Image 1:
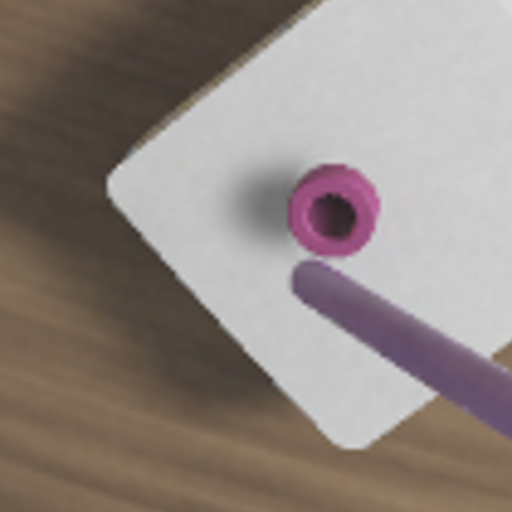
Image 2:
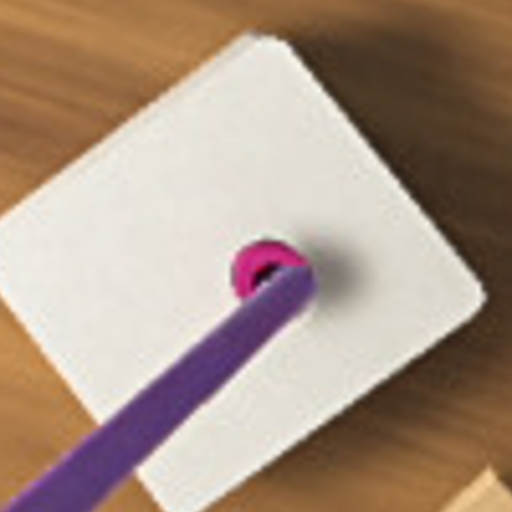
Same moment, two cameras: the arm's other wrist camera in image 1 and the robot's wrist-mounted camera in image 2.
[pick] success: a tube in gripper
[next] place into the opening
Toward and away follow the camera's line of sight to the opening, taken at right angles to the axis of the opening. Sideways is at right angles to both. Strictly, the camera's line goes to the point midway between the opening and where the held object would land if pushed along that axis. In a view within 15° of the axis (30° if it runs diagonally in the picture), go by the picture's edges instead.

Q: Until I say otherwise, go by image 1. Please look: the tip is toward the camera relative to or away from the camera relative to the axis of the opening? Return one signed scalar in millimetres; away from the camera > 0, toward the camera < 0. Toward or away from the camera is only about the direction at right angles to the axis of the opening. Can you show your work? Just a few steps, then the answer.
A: Image 1: tip at (311, 281), opening at (330, 218)
Image 2: tip at (295, 285), opening at (274, 285)
Let g be the gap along the axis, d the offset away from image 1's camera, and s the offset to the right in image 1
s ≈ 0.9 mm
In image 1 it looks 10.2 mm out along the axis: 0.36 g + 0.93 d = 10.2
In image 2 it looks 1.8 mm out along the axis: 0.27 g - 0.52 d - 0.81 s = 1.8
Solving: g = 17.5 mm, d = 4.2 mm
Final answer: 4.2
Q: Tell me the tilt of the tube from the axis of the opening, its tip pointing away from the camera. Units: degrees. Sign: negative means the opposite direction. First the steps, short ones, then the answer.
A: Tip at (311, 281)
50 mm back along its center line: (445, 365)
If it were straight, that would be at (256, 422)
The difference has a component of 101.9 px toward the camera
At about 6.94 px/mm, that's 101.9 / 6.94 = 14.7 mm
Its back end leans asin(14.7 / 50) = 17° that way, so its tip points away from the camera
Final answer: 17
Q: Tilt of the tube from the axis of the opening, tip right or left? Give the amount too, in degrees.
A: 23 deg left
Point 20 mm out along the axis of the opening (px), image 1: (313, 261)
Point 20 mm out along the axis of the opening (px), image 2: (293, 313)
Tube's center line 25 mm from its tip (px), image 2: (242, 333)
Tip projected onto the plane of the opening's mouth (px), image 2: (279, 263)
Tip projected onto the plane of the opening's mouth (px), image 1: (327, 242)
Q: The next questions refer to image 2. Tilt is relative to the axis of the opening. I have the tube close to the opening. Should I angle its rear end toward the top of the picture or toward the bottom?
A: Top
